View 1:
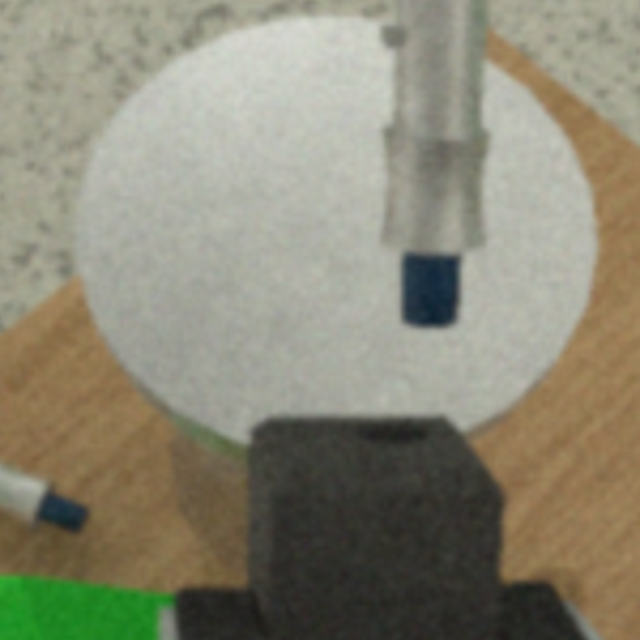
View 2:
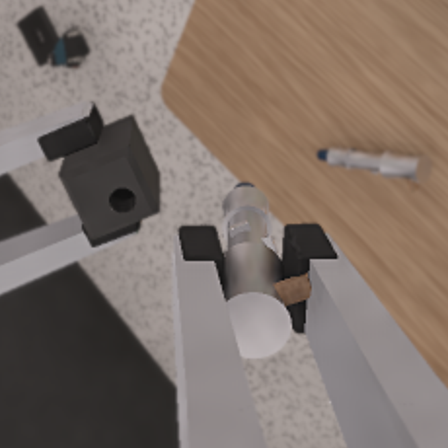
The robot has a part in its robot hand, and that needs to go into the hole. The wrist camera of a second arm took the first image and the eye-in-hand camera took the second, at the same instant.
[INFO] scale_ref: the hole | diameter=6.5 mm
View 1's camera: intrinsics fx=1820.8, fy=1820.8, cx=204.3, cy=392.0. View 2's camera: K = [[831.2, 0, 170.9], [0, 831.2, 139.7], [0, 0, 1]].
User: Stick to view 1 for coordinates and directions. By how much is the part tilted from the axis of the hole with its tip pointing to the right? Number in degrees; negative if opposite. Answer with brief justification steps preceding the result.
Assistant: Tip at (429, 320)
30 mm back along its center line: (441, 21)
If it were straight, that would be at (441, 19)
The difference has a component of 0.0 px to the left
At about 10.42 px/mm, that's 0.0 / 10.42 = 0.0 mm
Its tail end leans asin(0.0 / 30) = 0° that way
Final answer: 0
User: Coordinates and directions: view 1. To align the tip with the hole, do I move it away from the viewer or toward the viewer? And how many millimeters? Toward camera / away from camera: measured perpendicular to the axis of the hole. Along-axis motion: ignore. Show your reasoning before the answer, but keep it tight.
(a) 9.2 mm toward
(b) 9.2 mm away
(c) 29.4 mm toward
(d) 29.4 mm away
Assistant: View 1: tip at (429, 320), hole at (391, 432)
View 2: tip at (244, 193), hole at (122, 200)
Let g be the gap along the axis, d the offset away from view 1's camera, and s the offset to the right in view 1
s ≈ 3.1 mm
In view 1 it looks 11.4 mm out along the axis: 0.96 g + 0.28 d = 11.4
In view 2 it looks 28.7 mm across the axis (right is positive): 0.94 d + 0.33 s = 28.7
Solving: g = 3.3 mm, d = 29.4 mm
Final answer: c
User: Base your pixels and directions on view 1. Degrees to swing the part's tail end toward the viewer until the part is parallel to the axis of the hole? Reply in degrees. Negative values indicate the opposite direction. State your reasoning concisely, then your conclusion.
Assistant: If it were straight, the part would be seen about 77° from end-on
It's seen about 73° from end-on
Its tail end leans 77 - 73 = 4° toward the viewer, so its tip points away from the viewer
Final answer: -4
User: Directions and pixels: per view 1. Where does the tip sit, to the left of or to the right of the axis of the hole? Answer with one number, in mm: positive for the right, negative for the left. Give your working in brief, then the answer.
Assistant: Tip at (429, 320), hole at (391, 432)
Gap along the axis ≈ 3.5 mm
Pushed straight in, it lands at (428, 354)
Its miss has a component of 33.0 px to the right
Scale that way ≈ 10.66 px/mm
Offset = 33.0 / 10.66 = 3.1 mm
Final answer: 3.1
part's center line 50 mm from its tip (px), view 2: (251, 301)
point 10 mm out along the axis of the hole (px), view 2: (120, 217)
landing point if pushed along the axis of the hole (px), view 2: (243, 187)
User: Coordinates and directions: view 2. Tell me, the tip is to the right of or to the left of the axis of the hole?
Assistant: right
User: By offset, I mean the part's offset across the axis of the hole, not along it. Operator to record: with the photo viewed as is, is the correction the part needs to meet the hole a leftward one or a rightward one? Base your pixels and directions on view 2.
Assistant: Leftward
